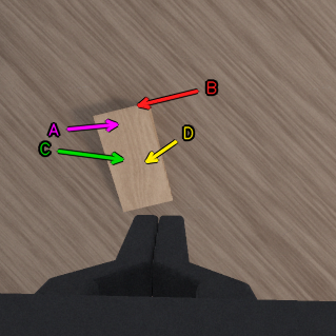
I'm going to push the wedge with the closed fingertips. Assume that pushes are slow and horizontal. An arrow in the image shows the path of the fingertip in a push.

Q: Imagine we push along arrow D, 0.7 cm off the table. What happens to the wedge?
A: It slides, and turns clockwise by about 30° (seen from above).
